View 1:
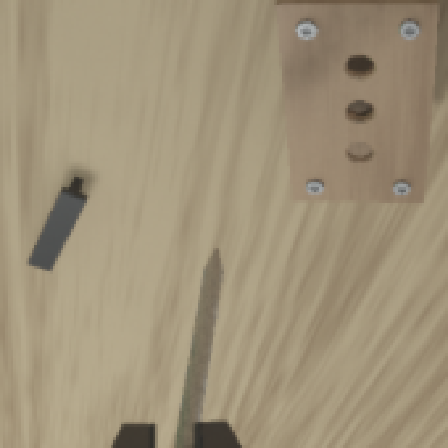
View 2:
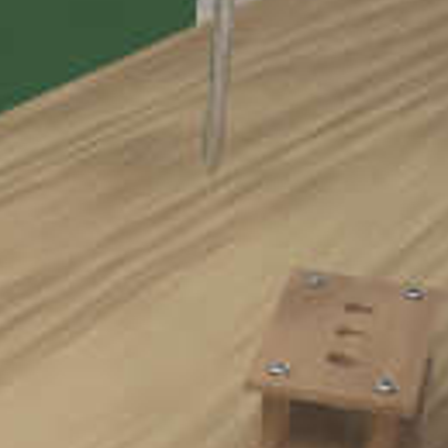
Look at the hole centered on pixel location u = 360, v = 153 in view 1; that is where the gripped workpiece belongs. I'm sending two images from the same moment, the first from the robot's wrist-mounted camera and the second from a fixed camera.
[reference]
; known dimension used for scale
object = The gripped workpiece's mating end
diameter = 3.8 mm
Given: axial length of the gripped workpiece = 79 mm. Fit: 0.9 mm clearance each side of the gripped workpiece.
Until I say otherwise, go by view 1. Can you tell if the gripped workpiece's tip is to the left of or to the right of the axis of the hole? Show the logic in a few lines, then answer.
Tip at (217, 248), hole at (360, 153)
Gap along the axis ≈ 30.0 mm
Pushed straight in, it lands at (230, 141)
Its miss has a component of 130.1 px left
Scale that way ≈ 4.62 px/mm
Offset = 130.1 / 4.62 = 28.2 mm
=> left
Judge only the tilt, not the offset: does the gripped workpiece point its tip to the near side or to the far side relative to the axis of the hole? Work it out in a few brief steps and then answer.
Tip at (217, 248)
30 mm back along its center line: (196, 377)
If it were straight, that would be at (198, 380)
The difference has a component of 3.0 px to the near side
At about 2.96 px/mm, that's 3.0 / 2.96 = 1.0 mm
Its tail end leans asin(1.0 / 30) = 2° that way, so its tip points to the far side
=> far side
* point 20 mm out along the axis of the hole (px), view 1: (361, 222)
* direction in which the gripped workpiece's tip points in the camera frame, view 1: [0.18, -0.79, 0.59]
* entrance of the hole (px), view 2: (342, 358)
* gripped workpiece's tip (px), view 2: (210, 179)
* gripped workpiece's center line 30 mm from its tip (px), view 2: (223, 20)
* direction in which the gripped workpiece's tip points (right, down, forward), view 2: [-0.07, 0.95, 0.30]
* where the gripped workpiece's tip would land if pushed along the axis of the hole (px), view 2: (198, 327)
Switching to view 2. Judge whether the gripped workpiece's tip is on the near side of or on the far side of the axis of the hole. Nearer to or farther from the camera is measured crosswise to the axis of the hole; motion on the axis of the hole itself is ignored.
far side
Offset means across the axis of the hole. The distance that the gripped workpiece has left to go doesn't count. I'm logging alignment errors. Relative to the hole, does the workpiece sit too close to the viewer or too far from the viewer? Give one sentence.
It sits too far from the viewer.
